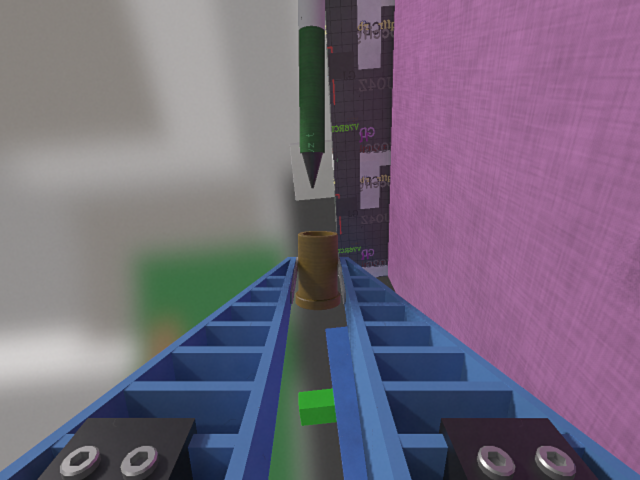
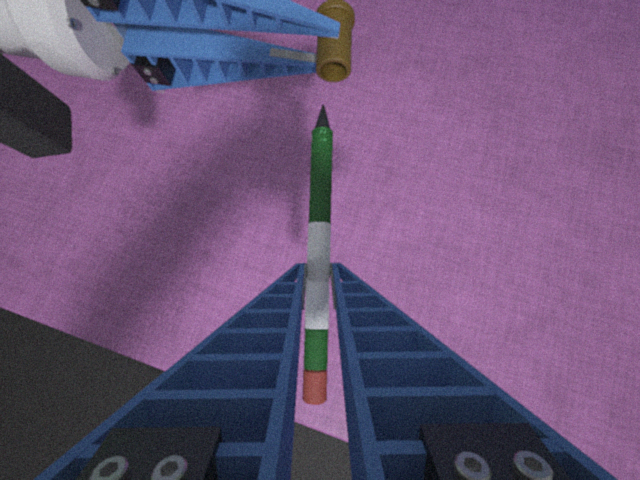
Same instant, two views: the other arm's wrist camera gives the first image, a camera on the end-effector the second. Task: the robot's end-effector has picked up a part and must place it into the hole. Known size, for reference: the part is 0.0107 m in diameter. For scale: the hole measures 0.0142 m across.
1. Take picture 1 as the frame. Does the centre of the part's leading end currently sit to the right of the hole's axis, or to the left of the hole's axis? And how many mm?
2 mm left
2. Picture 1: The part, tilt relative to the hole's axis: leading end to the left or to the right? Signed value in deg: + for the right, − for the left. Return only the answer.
0
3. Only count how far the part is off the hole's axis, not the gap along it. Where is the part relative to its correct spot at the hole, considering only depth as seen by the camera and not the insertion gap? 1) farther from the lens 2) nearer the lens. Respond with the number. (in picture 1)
2
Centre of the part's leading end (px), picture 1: [312, 188]
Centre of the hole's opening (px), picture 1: [317, 233]
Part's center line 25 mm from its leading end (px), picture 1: [312, 128]
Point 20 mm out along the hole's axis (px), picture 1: [317, 189]
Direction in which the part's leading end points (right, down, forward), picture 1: [0.00, 0.98, 0.18]
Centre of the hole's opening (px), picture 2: [333, 71]
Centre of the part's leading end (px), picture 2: [323, 105]
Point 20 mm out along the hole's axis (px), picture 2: [332, 106]
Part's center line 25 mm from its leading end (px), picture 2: [321, 151]
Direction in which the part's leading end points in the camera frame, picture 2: [0.03, -0.99, 0.17]
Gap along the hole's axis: 21 mm
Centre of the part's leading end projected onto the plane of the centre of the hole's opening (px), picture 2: [324, 68]
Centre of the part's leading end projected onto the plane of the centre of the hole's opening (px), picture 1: [312, 235]
